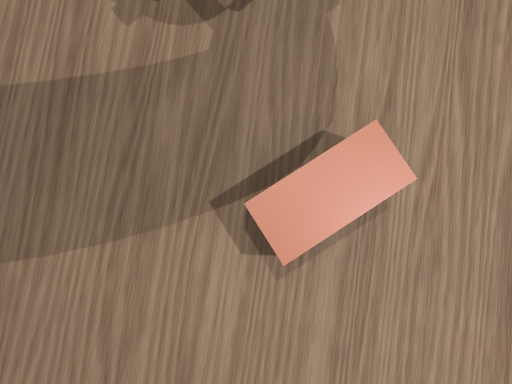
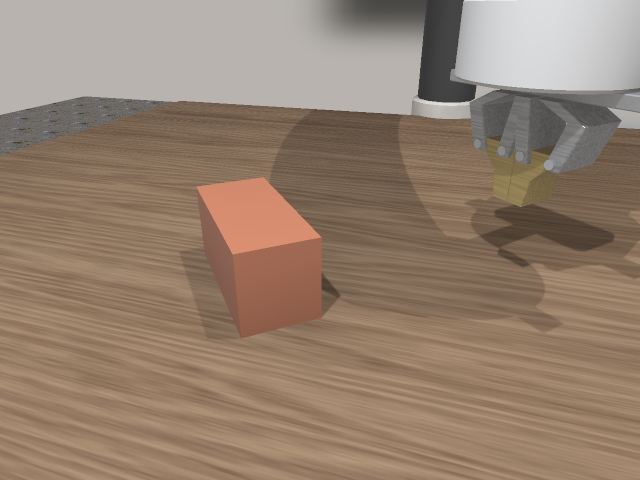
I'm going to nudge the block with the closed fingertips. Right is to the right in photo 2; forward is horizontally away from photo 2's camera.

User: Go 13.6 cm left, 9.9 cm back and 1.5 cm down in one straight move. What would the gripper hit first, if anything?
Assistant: Nothing
